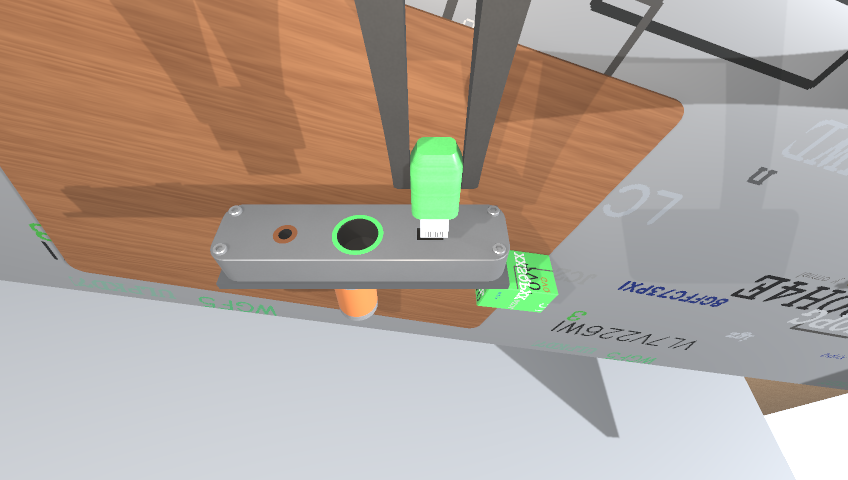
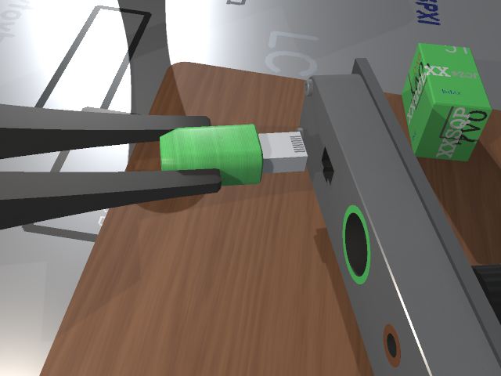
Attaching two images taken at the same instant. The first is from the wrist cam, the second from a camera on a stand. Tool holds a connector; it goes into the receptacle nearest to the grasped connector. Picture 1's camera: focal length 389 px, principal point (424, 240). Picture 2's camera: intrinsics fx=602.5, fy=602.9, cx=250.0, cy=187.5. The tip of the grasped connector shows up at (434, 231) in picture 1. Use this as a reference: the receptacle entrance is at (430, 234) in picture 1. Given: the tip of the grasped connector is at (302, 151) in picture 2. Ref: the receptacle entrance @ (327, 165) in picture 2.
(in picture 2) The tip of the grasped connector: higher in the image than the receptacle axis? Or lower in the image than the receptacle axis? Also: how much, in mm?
Higher, 5.3 mm
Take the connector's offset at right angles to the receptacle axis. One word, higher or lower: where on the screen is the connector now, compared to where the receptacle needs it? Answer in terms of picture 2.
higher
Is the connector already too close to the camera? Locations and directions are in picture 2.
Yes
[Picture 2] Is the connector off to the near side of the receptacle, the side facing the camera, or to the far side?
near
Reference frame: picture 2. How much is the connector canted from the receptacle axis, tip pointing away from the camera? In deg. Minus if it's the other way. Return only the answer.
0
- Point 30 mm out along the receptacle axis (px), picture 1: (431, 186)
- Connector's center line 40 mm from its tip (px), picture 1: (436, 158)
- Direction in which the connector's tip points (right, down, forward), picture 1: [0.00, 0.62, 0.79]
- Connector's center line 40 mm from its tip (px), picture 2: (179, 158)
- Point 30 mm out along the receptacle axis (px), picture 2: (238, 171)
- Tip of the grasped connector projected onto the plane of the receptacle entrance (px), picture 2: (329, 149)
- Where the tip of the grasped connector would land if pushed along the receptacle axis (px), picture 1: (433, 244)
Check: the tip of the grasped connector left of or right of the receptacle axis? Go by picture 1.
Right
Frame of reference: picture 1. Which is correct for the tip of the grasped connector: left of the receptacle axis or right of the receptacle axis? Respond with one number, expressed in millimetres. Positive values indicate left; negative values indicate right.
-1.7
